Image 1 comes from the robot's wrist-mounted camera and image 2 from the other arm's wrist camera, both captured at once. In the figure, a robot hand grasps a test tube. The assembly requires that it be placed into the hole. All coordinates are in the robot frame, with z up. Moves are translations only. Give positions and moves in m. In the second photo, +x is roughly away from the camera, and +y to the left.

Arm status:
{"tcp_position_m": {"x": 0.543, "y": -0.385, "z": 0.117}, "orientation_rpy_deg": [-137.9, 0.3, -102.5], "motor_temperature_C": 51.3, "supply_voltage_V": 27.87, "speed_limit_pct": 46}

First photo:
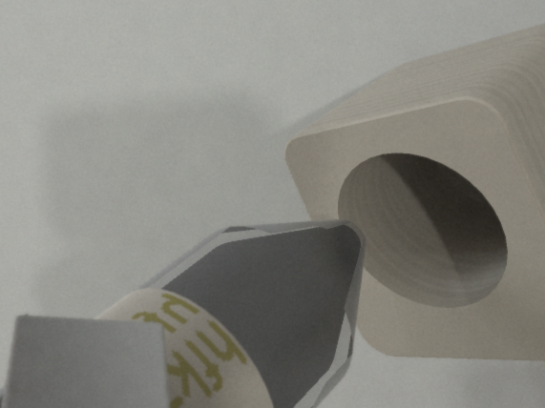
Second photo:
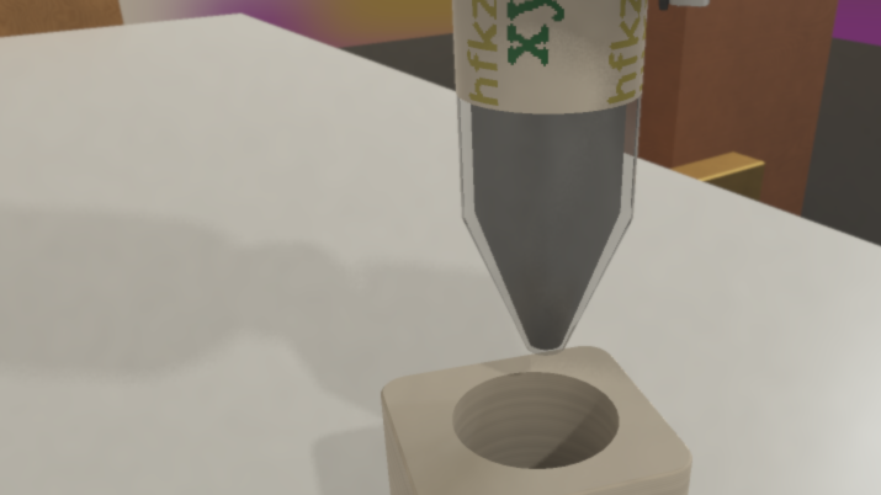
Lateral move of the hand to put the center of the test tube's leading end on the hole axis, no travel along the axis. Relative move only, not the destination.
{"x": -0.008, "y": 0.001, "z": 0.000}
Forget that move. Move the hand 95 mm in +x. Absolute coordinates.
{"x": 0.638, "y": -0.385, "z": 0.117}
